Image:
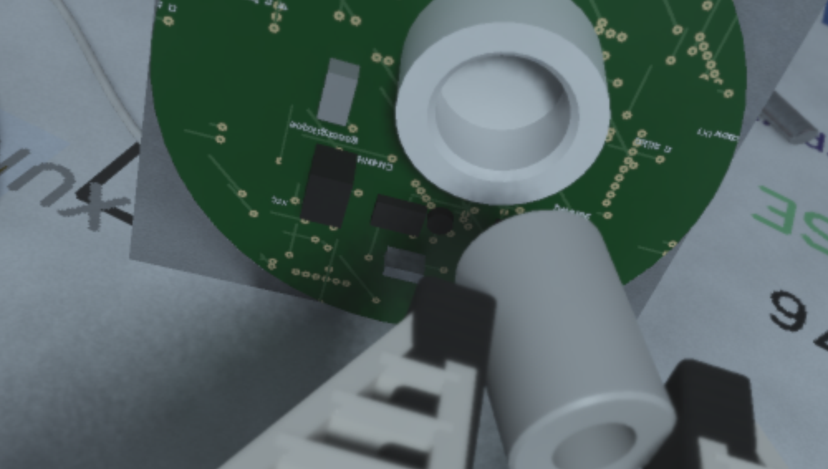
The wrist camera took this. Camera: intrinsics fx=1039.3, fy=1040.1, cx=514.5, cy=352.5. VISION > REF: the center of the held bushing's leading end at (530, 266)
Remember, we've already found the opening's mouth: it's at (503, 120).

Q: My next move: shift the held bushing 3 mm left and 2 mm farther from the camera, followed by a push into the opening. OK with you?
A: No. Swing the held bushing's back end 13 degrees left and 7 degrees closer to the camera, pivoting on its leading end. Then make that move, and push it straight in.
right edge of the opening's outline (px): (571, 117)
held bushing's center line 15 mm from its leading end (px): (562, 358)
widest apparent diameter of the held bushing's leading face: 153 px
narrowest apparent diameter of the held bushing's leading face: 98 px
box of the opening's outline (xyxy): [435, 59, 571, 175]
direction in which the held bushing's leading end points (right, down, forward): [-0.25, -0.77, 0.58]
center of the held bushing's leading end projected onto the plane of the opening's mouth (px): (523, 109)
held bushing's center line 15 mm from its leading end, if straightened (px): (534, 351)
